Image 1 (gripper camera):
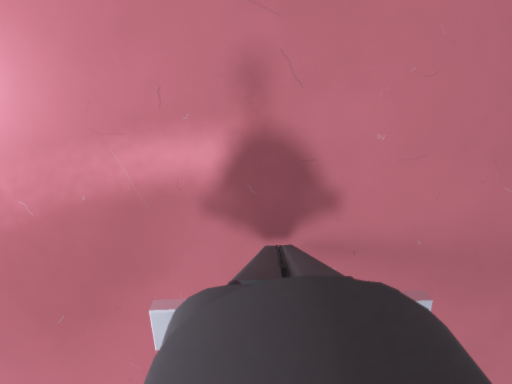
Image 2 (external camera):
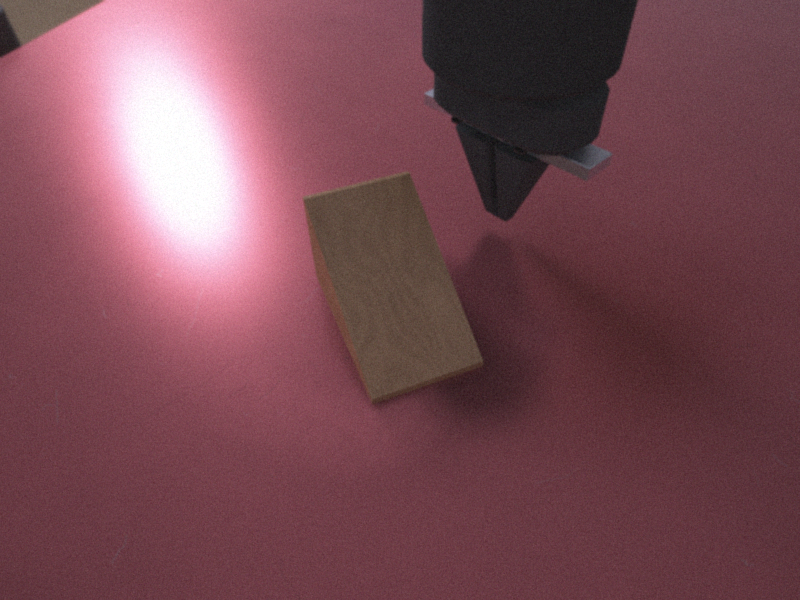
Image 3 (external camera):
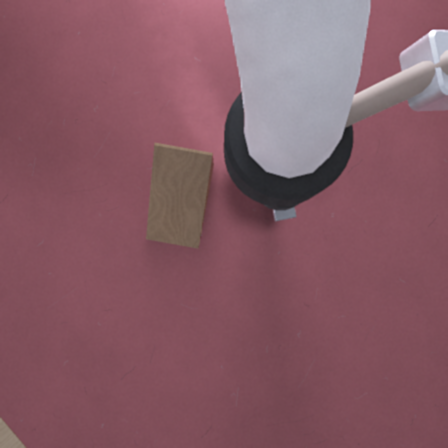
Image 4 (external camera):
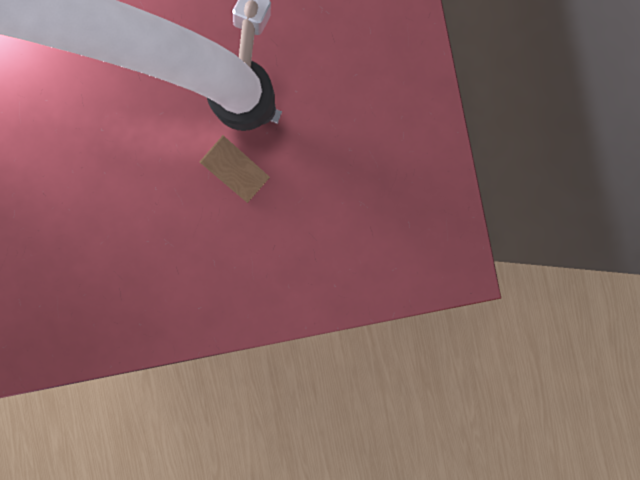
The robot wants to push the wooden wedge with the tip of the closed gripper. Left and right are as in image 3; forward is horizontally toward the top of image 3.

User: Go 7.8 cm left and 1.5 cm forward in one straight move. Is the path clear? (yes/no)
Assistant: no
